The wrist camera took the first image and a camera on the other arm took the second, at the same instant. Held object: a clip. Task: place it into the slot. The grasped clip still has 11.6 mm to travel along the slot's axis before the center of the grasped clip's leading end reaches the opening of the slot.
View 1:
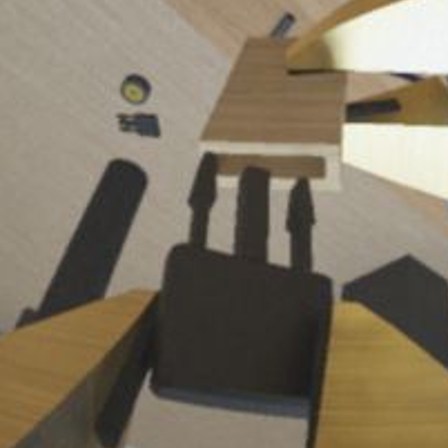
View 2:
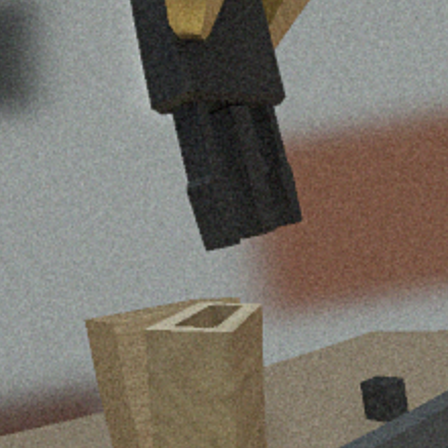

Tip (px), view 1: [254, 173]
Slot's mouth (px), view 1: [269, 166]
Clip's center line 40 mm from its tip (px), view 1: [246, 399]
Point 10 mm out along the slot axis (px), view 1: [261, 198]
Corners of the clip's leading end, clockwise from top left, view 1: [205, 149], [310, 179], [299, 194], [197, 166]
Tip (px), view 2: [258, 235]
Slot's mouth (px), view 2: [212, 314]
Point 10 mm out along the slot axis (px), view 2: [211, 245]
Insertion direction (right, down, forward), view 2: [0.01, 1.00, -0.02]
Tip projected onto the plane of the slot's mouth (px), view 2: [259, 314]
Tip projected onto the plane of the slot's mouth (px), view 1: [264, 137]

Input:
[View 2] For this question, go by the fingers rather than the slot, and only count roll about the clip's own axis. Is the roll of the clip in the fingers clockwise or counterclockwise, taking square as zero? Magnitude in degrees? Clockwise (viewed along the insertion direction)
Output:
Clockwise, 28°

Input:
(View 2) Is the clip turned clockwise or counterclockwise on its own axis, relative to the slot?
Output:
Clockwise

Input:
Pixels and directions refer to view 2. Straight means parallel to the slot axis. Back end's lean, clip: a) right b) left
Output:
b

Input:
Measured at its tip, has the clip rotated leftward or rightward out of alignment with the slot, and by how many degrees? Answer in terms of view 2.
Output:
Rightward, 15°

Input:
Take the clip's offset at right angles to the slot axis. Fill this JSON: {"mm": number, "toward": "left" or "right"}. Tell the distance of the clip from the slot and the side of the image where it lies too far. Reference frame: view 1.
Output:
{"mm": 2.4, "toward": "left"}

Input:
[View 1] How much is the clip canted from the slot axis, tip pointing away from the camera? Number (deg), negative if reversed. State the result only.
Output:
-12

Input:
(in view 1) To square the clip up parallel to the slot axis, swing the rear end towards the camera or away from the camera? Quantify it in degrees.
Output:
Towards, 12°
